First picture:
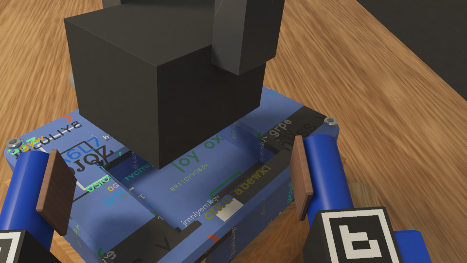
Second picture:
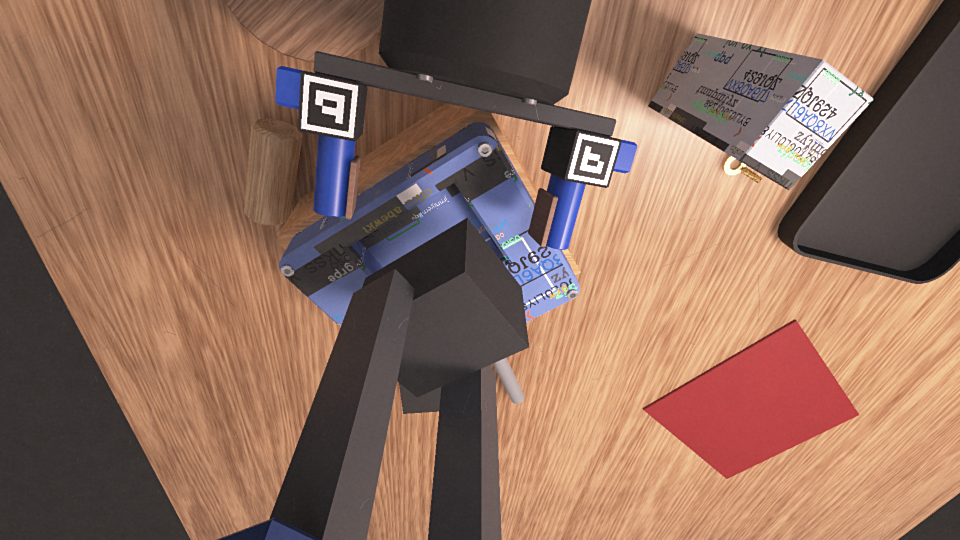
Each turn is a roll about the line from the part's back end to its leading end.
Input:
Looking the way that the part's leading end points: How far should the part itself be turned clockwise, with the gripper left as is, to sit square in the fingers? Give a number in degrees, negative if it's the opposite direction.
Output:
0
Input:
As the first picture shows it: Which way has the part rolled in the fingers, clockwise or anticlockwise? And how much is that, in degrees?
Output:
0°
